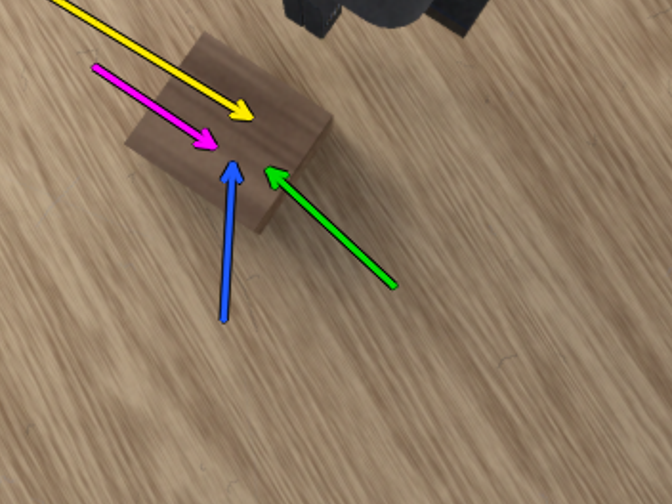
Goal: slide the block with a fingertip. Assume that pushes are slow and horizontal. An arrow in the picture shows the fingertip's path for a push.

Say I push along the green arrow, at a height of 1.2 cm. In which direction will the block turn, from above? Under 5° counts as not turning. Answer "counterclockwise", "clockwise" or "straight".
straight
